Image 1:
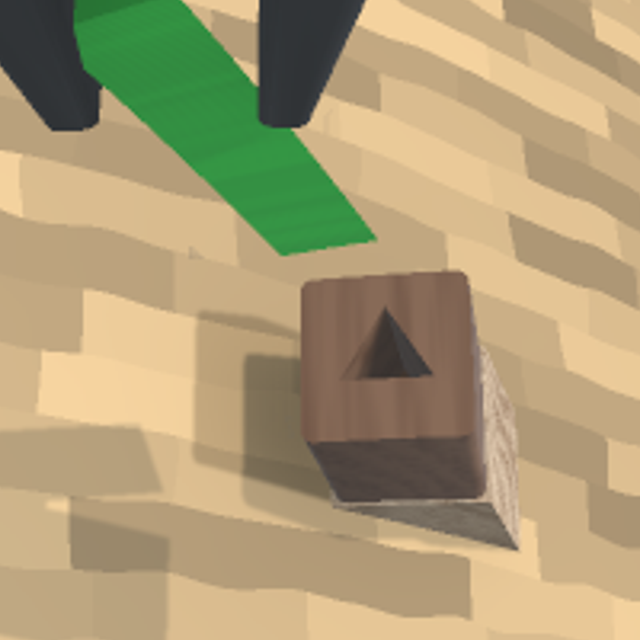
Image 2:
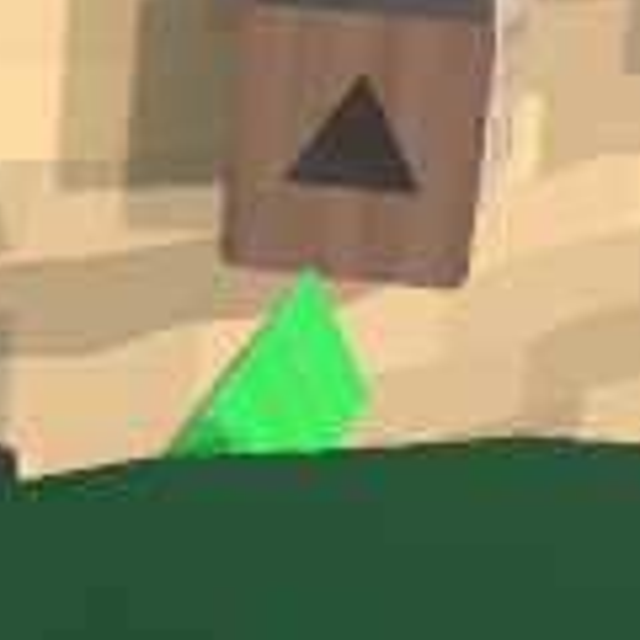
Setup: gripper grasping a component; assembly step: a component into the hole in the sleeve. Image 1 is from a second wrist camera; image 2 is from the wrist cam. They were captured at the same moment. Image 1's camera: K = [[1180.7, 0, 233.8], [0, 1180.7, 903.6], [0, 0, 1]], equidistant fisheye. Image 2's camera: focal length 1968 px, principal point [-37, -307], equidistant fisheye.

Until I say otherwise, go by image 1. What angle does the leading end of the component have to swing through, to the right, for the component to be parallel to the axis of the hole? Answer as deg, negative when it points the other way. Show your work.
Leading end at [328, 223]
30 mm back along its center line: [173, 48]
If it were straight, that would be at [243, 7]
The difference has a component of 80.0 px to the left
At about 15.01 px/mm, that's 80.0 / 15.01 = 5.3 mm
Its rear end leans asin(5.3 / 30) = 10° that way, so its leading end points to the right
=> -10

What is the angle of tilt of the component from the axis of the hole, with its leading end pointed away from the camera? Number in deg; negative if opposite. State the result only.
2

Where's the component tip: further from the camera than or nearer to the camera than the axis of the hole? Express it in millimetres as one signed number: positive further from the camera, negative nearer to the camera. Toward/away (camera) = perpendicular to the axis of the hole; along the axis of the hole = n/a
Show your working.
Image 1: leading end at [328, 223], hole at [386, 353]
Image 2: leading end at [302, 341], hole at [355, 149]
Let g be the gap along the axis, d the offset away from image 1's camera, and s the offset to the right in image 1
s ≈ -1.0 mm
In image 1 it looks 12.9 mm out along the axis: 0.45 g + 0.89 d + 0.01 s = 12.9
In image 2 it looks 12.3 mm out along the axis: 0.27 g - 0.87 d - 0.41 s = 12.3
Solving: g = 34.5 mm, d = -3.0 mm
=> -3.0
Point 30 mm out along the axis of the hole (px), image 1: [340, 221]
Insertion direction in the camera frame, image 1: [0.25, -0.02, 0.97]
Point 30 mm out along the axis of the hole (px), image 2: [319, 272]
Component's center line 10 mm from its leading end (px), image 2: [254, 411]
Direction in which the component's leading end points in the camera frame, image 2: [0.42, -0.10, 0.90]
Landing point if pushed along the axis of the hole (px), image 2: [348, 185]
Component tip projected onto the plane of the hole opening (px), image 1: [384, 377]
